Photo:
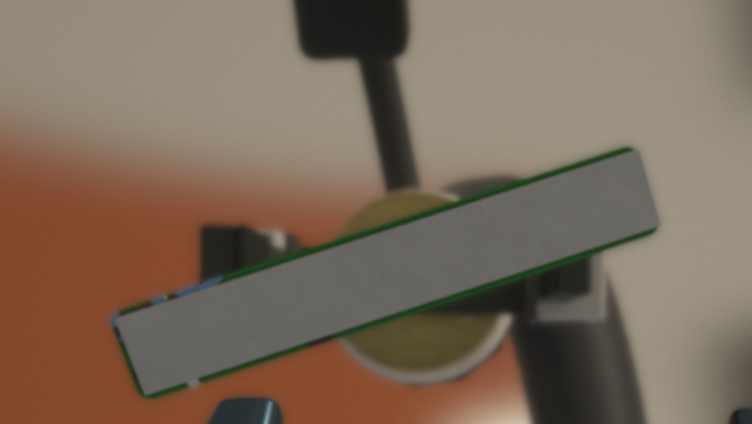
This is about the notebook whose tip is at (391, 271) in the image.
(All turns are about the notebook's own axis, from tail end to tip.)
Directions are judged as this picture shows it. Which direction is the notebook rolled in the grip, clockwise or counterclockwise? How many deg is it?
19 degrees counterclockwise

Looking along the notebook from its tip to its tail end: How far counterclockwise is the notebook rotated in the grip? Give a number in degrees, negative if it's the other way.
19

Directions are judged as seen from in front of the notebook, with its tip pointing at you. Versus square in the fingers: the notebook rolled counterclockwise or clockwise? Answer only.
counterclockwise

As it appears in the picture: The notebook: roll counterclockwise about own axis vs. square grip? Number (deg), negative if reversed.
19
